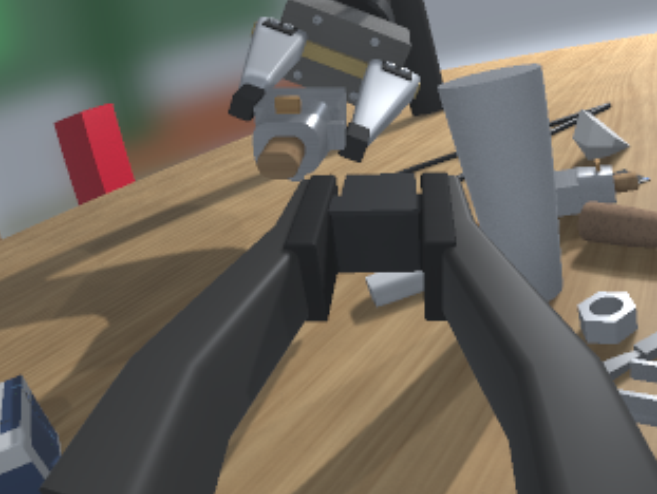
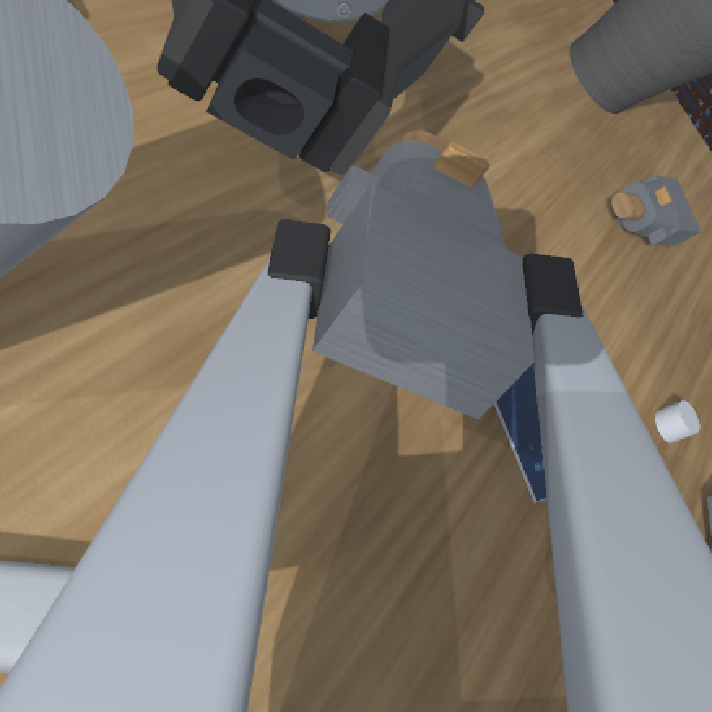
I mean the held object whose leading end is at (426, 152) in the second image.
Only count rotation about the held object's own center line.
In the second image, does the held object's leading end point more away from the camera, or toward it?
away

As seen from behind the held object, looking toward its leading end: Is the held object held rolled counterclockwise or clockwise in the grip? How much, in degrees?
clockwise, 21 degrees
